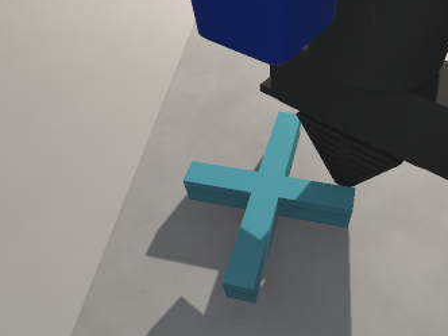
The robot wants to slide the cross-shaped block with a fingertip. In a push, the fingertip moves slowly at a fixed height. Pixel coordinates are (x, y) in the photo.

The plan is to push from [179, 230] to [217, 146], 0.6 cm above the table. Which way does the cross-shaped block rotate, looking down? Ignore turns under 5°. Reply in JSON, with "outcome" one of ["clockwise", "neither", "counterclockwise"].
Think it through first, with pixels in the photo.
In the photo, it goes mostly up.
The center of mass is at [268, 193].
The push's line passes left of the center of mass.
Pushing up, left of the center of mass, turns it clockwise.
Answer: {"outcome": "clockwise"}
